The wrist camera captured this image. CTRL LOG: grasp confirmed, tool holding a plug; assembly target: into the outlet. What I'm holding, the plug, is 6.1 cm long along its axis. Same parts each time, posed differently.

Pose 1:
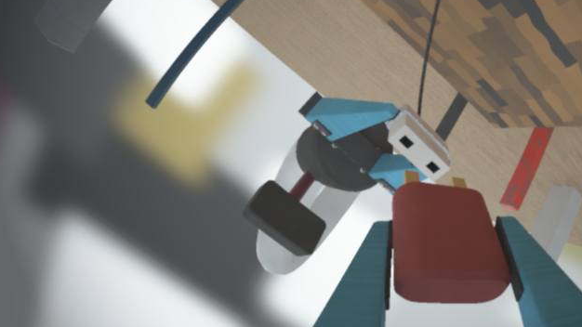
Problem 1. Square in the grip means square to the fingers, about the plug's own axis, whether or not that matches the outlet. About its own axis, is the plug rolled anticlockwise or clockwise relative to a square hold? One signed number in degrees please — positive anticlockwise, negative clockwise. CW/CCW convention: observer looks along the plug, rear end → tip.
-14
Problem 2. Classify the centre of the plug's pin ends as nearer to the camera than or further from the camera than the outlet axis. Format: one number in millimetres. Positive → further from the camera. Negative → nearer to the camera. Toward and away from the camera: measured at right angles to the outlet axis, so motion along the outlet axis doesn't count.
-5
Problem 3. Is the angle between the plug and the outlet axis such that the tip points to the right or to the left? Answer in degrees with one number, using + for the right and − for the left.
-2
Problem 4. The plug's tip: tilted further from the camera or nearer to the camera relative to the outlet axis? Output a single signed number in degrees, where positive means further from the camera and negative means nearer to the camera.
-3
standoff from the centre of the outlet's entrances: 28 mm

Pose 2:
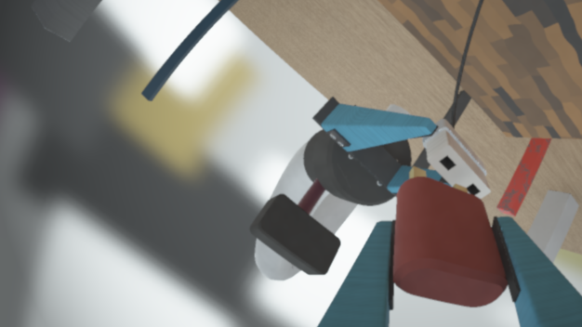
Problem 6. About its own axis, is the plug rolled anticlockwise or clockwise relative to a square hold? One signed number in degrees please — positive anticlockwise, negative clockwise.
-27
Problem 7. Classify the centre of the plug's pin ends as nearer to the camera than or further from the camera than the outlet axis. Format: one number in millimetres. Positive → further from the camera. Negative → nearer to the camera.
-7
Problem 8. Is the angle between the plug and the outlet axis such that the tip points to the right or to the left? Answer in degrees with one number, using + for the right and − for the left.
0
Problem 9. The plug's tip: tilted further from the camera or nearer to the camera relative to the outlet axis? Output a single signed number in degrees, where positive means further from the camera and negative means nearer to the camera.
0
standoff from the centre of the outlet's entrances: 8 mm
